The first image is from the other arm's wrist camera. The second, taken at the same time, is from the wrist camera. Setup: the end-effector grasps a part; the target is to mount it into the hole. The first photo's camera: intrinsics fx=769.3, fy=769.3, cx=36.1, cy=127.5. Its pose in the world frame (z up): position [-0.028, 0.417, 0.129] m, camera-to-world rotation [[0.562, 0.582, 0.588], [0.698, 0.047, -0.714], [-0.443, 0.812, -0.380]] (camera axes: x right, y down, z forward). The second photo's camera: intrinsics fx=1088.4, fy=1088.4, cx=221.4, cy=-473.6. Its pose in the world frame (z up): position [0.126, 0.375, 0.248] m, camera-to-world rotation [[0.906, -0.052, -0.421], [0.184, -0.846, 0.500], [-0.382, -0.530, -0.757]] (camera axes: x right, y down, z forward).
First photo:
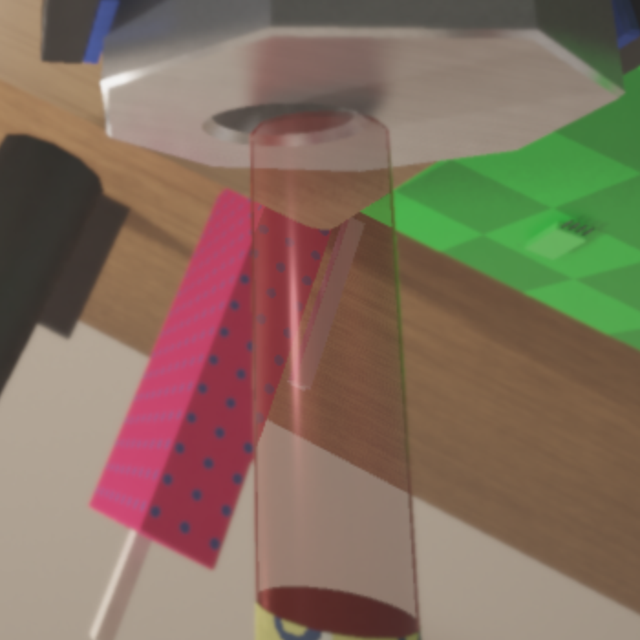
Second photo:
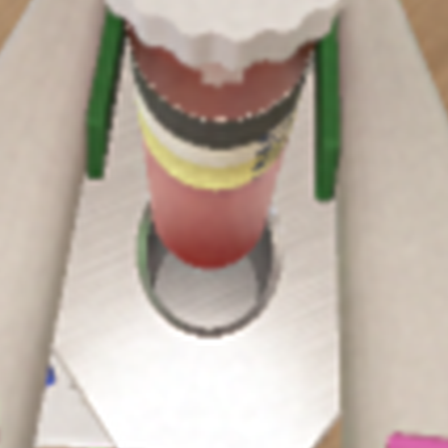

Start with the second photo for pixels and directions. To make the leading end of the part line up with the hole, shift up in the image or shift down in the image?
Down
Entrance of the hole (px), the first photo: [282, 126]
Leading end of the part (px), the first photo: [317, 128]
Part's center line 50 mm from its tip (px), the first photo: [332, 551]
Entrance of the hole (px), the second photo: [209, 247]
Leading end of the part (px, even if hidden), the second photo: [209, 201]
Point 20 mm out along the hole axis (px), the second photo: [211, 221]
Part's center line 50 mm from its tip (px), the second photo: [215, 112]
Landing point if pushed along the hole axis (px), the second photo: [209, 203]
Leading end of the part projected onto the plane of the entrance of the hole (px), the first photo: [317, 119]

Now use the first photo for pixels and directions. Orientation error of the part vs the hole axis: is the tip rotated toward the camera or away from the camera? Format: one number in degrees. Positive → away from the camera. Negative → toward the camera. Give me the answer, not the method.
0

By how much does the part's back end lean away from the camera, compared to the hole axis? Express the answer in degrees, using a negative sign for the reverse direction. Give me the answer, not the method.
0

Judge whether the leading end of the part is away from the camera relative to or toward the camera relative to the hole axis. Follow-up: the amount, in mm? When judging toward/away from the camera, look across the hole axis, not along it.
Toward, 3 mm

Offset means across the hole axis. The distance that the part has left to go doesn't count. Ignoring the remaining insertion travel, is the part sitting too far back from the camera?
No.
